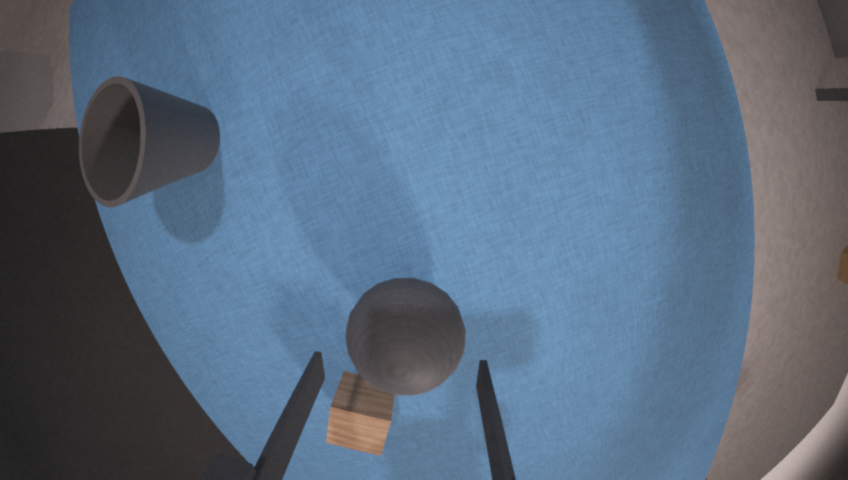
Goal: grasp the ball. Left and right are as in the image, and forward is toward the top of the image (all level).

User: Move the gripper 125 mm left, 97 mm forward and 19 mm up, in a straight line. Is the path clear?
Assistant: Yes

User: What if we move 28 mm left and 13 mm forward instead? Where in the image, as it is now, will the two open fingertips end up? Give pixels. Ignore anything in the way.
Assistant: (264, 334) and (414, 348)

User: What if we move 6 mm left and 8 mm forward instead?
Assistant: (308, 348) and (464, 358)

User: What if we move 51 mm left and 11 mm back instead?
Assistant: (236, 369) and (365, 388)
